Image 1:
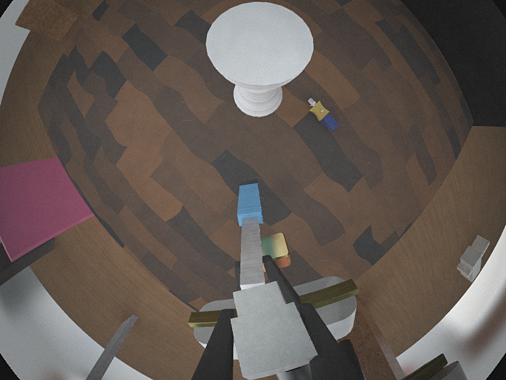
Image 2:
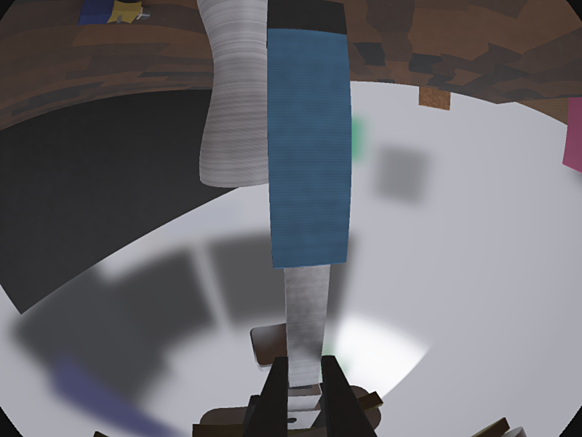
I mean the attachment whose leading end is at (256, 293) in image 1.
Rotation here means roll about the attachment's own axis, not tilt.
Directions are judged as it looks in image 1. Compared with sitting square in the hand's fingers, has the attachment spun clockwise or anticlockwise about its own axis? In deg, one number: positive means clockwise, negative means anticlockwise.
-7
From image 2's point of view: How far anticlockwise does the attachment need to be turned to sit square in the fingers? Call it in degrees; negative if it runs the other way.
7
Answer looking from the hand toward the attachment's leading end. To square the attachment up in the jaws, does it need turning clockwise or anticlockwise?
Clockwise
